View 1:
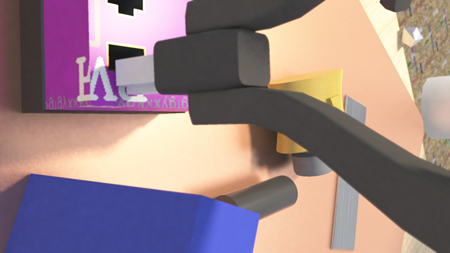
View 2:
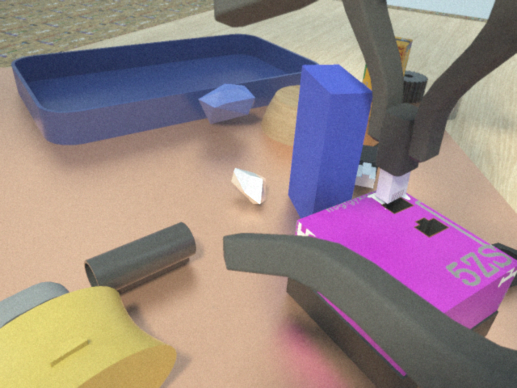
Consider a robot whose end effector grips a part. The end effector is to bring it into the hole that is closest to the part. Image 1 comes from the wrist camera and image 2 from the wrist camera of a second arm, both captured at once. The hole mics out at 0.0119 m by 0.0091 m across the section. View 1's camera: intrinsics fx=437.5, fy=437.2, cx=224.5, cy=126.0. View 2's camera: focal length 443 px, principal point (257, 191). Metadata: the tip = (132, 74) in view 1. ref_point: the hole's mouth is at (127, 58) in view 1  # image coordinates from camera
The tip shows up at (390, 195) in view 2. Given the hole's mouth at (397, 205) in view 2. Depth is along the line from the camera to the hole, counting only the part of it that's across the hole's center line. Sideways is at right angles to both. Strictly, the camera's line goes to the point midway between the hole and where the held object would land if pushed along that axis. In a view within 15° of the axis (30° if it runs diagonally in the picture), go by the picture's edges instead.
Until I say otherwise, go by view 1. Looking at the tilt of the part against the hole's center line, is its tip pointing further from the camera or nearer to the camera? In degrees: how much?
5° nearer
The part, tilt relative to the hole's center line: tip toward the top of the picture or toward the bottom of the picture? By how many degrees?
1° up
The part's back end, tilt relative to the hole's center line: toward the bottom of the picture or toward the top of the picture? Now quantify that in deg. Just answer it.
1° down
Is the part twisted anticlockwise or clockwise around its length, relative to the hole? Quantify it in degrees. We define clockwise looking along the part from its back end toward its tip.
2° anticlockwise
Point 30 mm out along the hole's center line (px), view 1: (204, 43)
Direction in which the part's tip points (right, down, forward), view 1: [-0.80, 0.02, 0.60]
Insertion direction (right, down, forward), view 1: [-0.74, 0.02, 0.67]
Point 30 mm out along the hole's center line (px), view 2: (415, 142)
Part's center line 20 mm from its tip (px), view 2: (398, 155)
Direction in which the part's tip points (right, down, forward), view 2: [0.02, 0.81, 0.59]
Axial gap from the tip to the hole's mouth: 2.4 mm
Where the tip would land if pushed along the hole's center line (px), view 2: (389, 200)
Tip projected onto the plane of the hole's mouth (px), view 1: (127, 75)
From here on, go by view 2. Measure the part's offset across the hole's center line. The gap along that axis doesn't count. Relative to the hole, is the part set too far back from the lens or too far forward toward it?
Too far back from the lens, 2.6 mm.
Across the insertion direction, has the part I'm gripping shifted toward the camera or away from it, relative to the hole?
It has shifted away from the camera.
